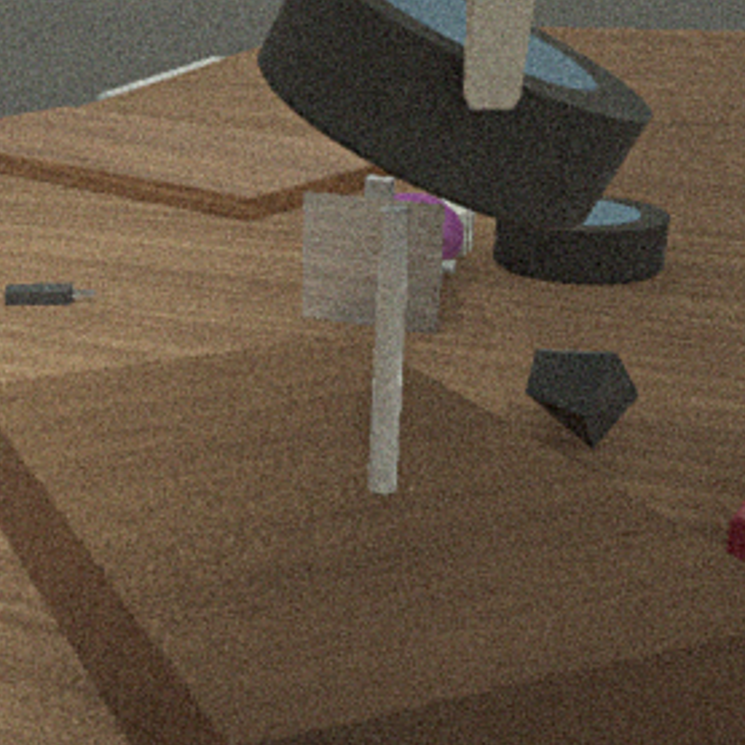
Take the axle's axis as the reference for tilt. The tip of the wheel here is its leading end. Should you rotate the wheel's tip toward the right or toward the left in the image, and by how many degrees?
Toward the right, 25°

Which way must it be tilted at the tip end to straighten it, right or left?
right

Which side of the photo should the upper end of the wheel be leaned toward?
The left.

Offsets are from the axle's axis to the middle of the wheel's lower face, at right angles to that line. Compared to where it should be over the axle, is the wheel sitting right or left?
right

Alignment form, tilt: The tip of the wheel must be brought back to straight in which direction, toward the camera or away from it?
The tip must be brought back 5° toward the camera.

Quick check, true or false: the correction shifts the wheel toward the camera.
False

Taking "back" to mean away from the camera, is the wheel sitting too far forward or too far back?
too far forward

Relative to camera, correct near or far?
Far
